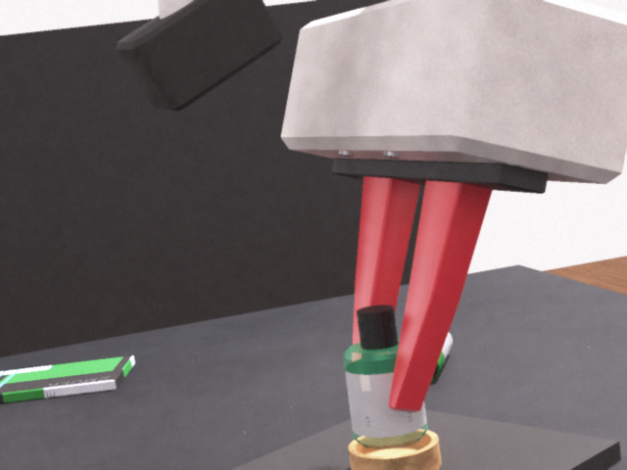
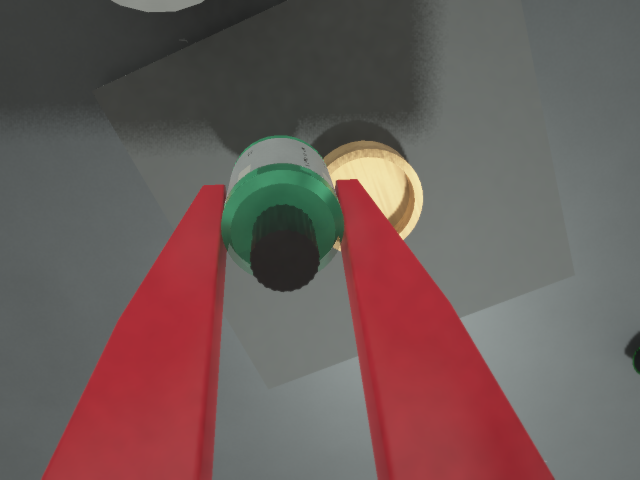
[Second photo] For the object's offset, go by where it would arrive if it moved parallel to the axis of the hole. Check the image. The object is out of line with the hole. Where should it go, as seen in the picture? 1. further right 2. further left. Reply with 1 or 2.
1
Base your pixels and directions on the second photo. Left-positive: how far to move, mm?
-20 mm
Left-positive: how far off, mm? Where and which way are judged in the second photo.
20 mm
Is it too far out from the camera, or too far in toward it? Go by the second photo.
Too far in toward the camera, 17 mm.
